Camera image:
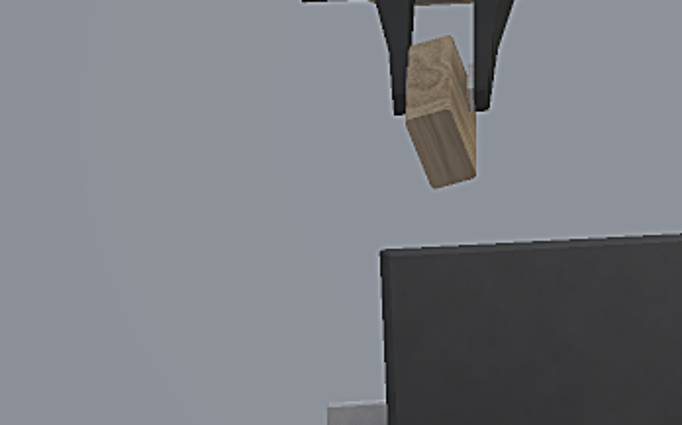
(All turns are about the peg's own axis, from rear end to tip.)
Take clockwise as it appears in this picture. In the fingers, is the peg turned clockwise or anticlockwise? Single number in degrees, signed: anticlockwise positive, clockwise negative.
15.0

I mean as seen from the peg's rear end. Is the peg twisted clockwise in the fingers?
Yes

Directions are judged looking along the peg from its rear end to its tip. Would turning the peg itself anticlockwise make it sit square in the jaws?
Yes

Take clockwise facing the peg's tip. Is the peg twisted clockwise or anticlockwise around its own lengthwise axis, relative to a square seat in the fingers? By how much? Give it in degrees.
Anticlockwise, 15.0 deg
